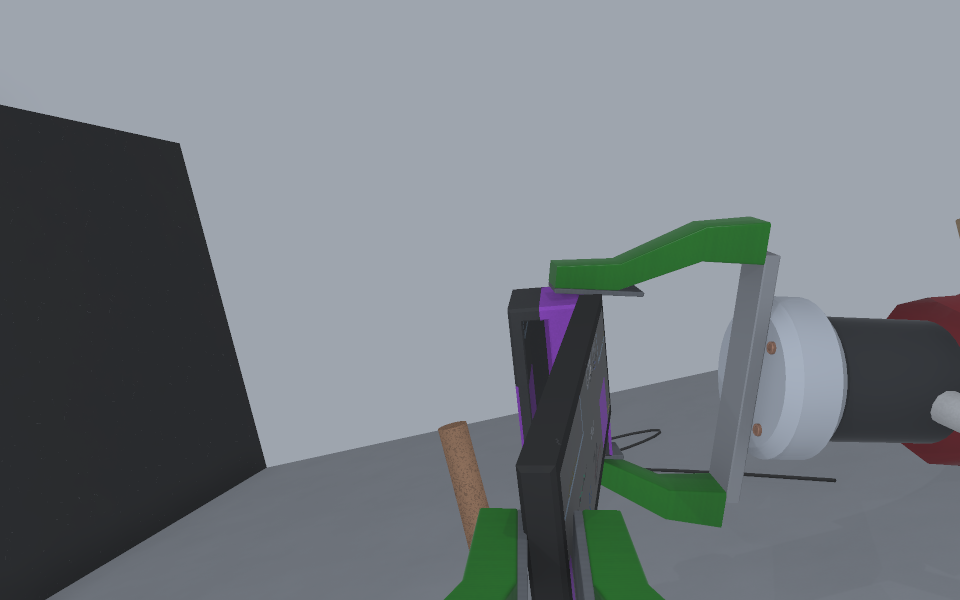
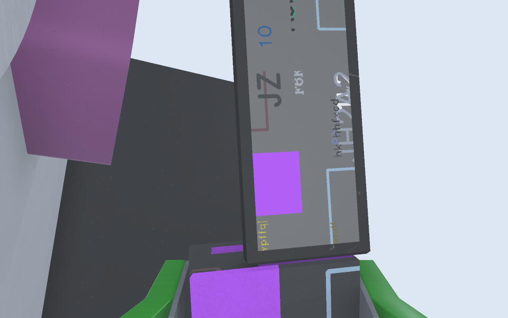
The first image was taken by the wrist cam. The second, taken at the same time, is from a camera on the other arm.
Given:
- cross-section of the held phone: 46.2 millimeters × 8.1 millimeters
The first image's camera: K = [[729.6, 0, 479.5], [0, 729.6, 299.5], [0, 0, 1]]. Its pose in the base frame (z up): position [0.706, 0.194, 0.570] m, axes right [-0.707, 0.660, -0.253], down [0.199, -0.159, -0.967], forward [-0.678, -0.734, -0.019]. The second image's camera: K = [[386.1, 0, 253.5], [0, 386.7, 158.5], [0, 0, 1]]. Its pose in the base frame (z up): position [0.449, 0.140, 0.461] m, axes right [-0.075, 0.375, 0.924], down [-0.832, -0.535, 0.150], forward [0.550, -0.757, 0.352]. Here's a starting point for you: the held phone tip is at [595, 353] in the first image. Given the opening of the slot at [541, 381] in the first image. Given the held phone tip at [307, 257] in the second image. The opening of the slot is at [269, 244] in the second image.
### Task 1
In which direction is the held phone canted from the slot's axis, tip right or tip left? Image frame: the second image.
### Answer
right
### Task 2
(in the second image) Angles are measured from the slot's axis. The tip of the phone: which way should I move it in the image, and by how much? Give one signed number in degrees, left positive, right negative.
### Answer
2°
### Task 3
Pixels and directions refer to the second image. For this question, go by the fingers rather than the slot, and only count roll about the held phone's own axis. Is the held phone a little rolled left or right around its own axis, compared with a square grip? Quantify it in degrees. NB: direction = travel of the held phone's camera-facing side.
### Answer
6 deg right
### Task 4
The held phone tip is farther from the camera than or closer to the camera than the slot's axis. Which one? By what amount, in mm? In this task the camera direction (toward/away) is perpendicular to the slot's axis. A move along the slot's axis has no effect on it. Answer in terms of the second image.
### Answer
18.2 mm closer
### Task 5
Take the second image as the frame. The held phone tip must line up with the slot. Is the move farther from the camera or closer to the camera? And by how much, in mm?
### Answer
18.2 mm farther
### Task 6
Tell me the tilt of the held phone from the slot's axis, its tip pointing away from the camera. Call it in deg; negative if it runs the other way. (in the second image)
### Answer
-7
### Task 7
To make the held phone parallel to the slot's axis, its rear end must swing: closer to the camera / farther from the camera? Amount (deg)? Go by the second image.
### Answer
7 deg closer
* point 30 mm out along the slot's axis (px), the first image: [538, 414]
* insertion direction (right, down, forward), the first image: [0.11, -0.27, 0.96]
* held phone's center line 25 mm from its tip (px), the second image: [303, 189]
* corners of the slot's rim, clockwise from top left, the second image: [211, 246], [319, 236], [327, 242], [212, 253]
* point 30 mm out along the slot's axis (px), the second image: [266, 173]
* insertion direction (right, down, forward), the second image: [0.04, 1.00, 0.09]
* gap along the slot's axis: 0.6 mm
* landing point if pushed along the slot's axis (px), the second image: [307, 259]
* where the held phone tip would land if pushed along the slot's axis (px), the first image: [595, 352]
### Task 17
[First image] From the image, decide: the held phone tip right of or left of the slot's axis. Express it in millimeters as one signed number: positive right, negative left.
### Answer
+20.5
